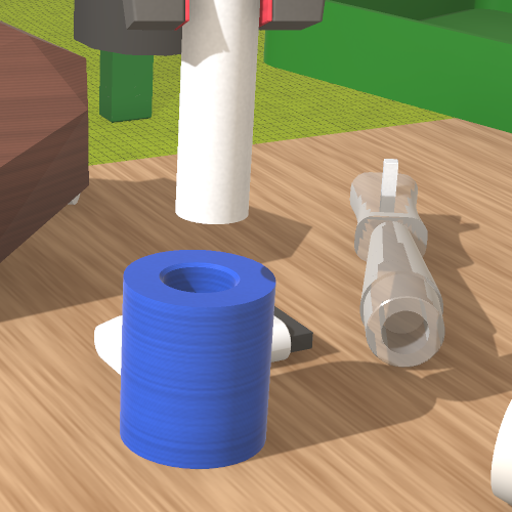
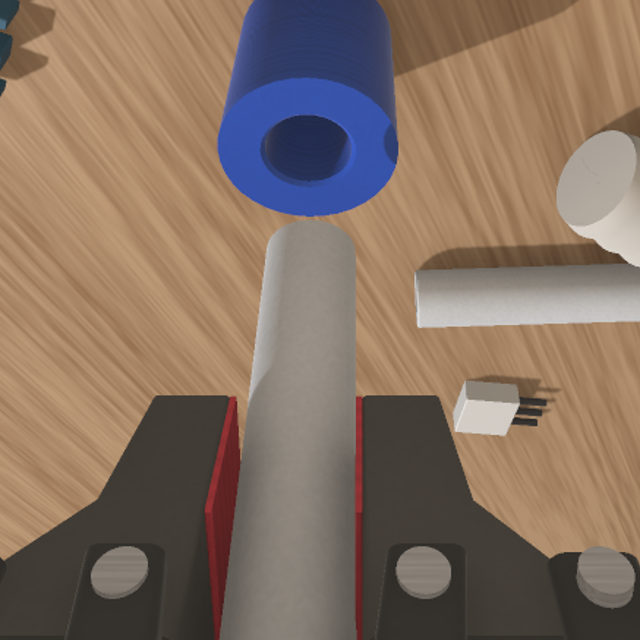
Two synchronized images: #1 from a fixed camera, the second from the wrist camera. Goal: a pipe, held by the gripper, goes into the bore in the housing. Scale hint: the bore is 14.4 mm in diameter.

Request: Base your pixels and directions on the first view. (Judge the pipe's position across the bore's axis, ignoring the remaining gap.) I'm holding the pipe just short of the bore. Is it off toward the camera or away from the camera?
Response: It's off toward the camera.
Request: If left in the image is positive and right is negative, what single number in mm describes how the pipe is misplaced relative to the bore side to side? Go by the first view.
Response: -1.8 mm
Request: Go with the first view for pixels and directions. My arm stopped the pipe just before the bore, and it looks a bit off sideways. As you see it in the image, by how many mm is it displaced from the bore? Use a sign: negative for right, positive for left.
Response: -1.8 mm
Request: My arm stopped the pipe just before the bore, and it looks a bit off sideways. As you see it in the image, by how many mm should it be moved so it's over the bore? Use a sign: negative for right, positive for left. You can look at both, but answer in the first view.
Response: +1.8 mm
